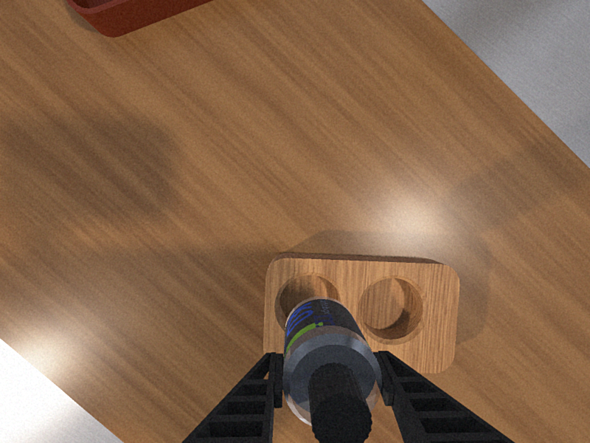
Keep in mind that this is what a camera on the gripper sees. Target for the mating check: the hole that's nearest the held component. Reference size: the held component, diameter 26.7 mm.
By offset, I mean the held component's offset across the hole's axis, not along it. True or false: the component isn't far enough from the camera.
True
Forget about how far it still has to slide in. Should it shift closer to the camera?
No
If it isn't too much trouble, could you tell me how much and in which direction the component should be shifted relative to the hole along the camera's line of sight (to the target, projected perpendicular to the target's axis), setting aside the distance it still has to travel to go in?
4.0 mm away from the camera
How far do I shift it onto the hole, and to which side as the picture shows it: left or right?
2.2 mm to the left
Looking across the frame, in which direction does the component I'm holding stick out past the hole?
To the right.
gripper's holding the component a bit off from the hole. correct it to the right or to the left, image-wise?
to the left
